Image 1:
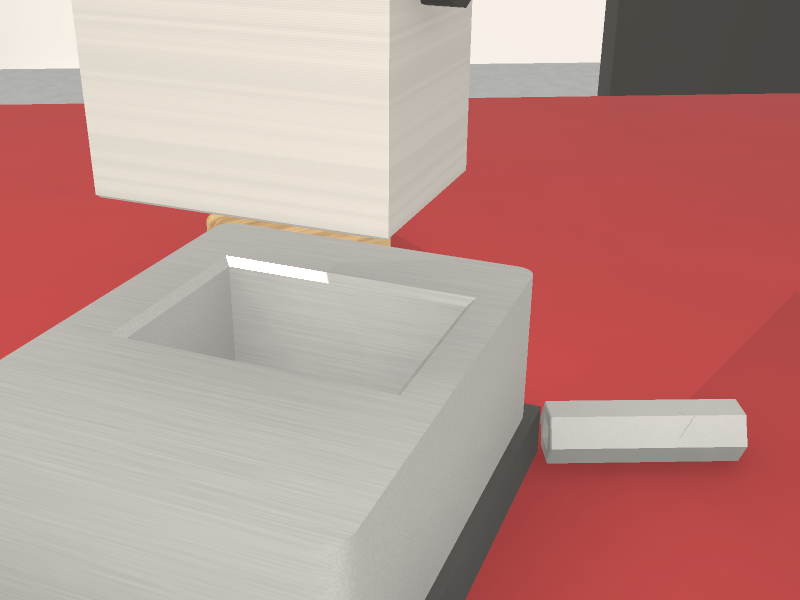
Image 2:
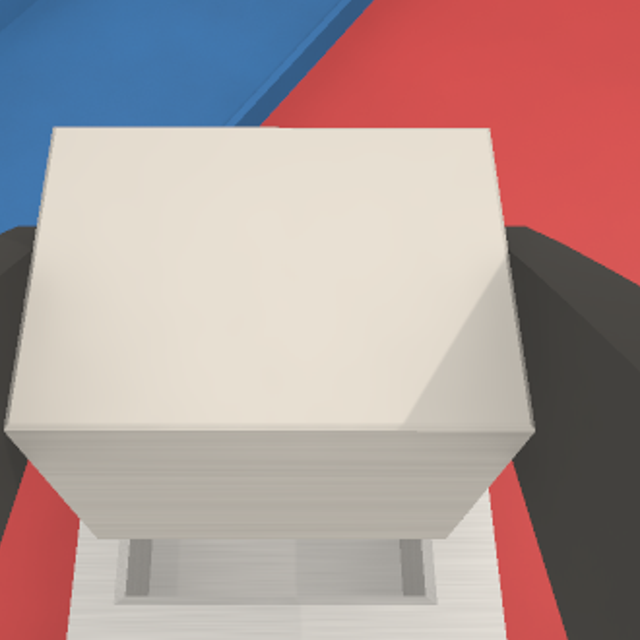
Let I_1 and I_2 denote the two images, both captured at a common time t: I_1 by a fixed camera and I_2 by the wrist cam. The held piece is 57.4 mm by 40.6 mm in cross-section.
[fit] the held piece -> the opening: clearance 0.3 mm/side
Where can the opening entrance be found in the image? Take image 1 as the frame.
(300, 315)
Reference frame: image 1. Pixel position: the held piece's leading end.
(288, 184)
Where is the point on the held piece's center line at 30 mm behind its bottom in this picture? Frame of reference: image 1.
(281, 22)
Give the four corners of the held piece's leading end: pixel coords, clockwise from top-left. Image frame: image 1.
(100, 197), (214, 142), (462, 173), (386, 240)
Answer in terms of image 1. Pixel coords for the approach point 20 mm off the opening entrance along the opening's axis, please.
(297, 224)
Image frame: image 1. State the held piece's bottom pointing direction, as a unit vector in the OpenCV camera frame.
[-0.01, 0.91, 0.42]
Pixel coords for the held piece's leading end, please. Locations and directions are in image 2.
(272, 420)
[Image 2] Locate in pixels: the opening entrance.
(275, 485)
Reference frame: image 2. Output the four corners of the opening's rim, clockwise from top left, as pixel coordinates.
(141, 388), (410, 388), (427, 595), (123, 595)
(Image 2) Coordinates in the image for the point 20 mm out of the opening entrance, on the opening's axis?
(275, 458)
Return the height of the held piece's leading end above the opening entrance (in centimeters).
2.94 cm
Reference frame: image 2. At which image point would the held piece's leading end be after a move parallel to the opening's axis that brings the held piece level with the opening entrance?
(272, 465)
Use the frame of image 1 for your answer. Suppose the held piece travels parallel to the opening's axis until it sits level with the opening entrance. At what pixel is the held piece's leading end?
(293, 324)
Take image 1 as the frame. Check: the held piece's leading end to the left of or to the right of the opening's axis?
left
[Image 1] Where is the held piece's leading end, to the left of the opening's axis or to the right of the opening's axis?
left
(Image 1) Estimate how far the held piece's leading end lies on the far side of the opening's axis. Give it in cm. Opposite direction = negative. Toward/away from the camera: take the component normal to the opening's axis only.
-0.40
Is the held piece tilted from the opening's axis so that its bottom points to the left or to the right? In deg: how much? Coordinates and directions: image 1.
0 degrees
